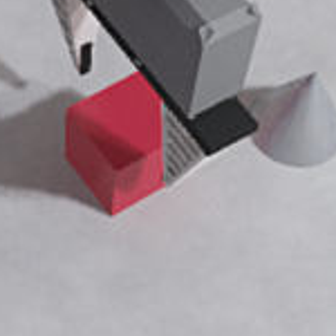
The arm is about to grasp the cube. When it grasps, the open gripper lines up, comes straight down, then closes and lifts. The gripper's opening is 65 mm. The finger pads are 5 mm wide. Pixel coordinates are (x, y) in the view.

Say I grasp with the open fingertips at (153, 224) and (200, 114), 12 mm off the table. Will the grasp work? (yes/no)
no
